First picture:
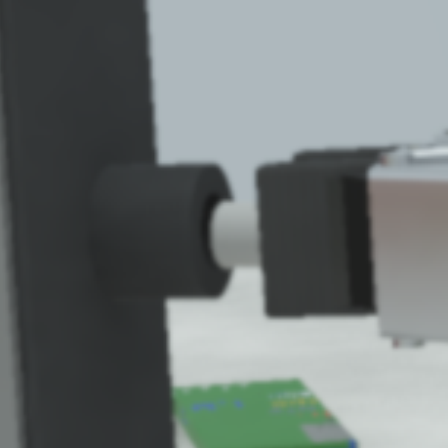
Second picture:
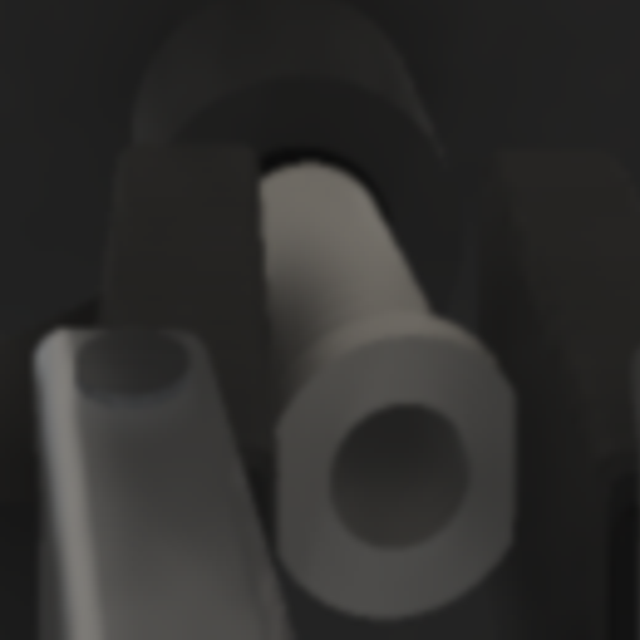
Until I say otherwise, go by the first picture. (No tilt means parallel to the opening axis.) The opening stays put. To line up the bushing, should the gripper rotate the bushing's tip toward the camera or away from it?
Rotate the tip 6° toward the camera.
